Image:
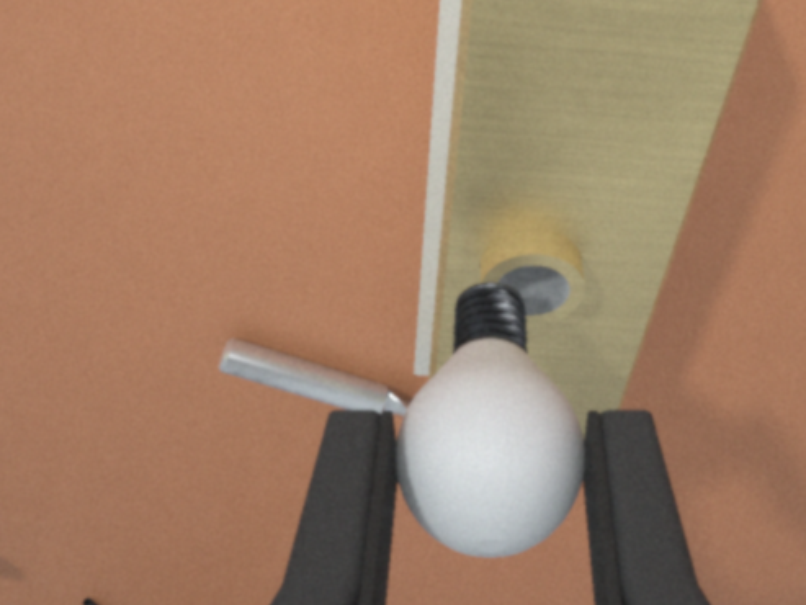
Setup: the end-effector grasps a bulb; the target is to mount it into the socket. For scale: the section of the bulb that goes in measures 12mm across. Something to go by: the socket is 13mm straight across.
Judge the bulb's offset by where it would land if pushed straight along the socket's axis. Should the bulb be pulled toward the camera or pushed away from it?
pushed
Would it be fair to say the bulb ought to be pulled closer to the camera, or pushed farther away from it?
pushed
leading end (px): (490, 304)
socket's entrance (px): (532, 291)
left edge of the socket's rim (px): (495, 291)
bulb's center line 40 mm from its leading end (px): (490, 541)
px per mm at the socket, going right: 5.7
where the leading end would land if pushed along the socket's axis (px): (490, 277)
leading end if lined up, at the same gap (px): (533, 317)
